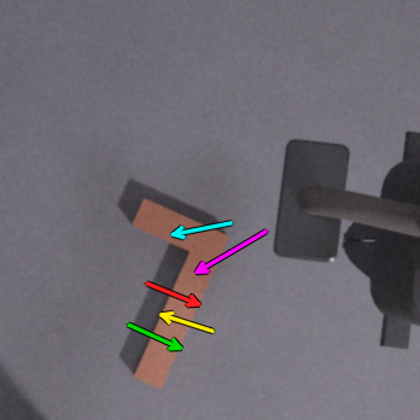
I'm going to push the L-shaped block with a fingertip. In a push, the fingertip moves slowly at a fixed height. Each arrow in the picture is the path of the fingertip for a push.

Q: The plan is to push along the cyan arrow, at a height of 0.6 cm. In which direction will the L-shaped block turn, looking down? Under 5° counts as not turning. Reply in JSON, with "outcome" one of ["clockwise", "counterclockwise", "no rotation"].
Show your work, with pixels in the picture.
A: The push goes from (230, 223) to (173, 234).
In the picture, it goes mostly left.
The center of mass is at (177, 283).
The push's line passes above the center of mass.
Pushing left, above the center of mass, turns it counterclockwise.
Answer: {"outcome": "counterclockwise"}
